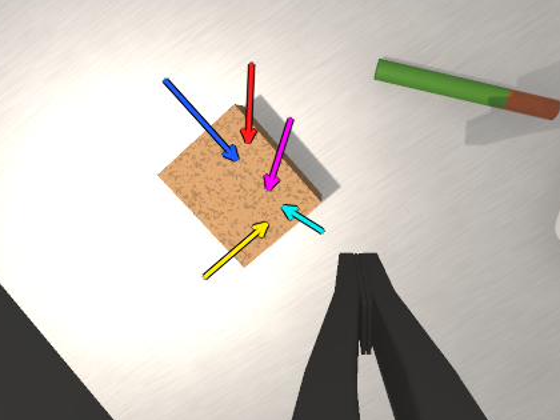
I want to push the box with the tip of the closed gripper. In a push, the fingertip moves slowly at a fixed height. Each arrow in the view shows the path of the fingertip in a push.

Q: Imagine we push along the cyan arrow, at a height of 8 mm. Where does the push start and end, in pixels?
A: From [321, 231] to [284, 207]

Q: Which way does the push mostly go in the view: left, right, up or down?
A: left

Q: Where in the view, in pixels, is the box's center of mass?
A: [243, 185]

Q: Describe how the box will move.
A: It slides along with almost no turn.
